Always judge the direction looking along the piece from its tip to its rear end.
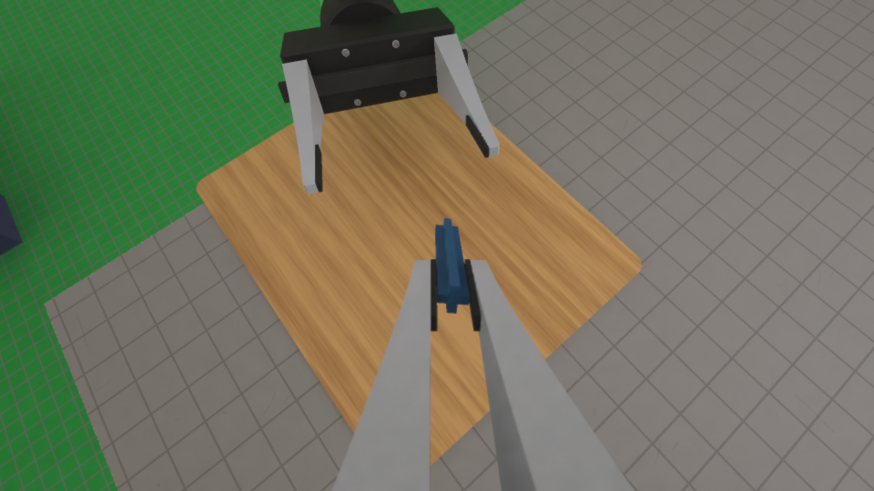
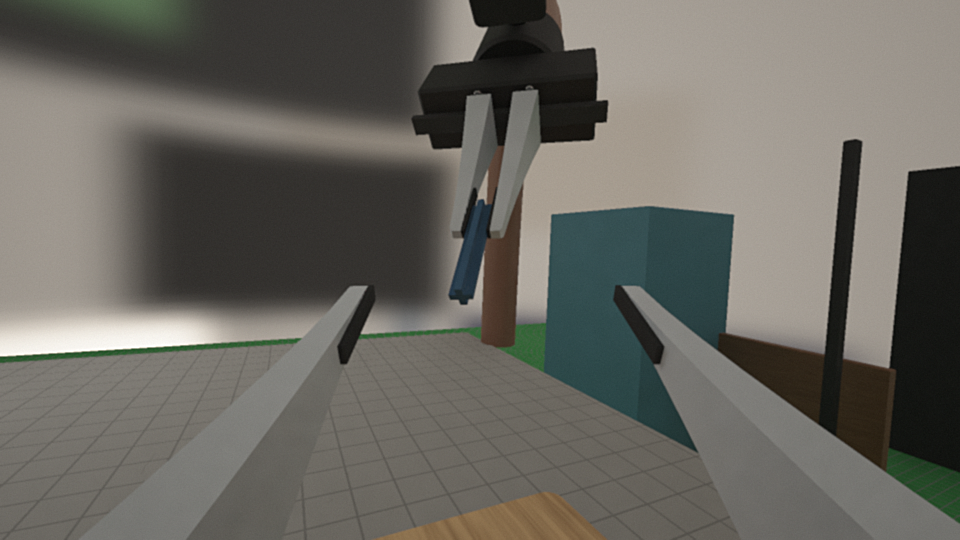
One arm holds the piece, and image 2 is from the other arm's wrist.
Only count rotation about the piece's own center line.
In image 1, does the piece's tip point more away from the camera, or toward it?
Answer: away
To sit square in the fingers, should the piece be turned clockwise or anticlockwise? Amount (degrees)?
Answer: clockwise, 5°
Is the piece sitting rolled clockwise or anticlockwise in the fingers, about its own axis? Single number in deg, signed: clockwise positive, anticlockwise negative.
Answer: -5
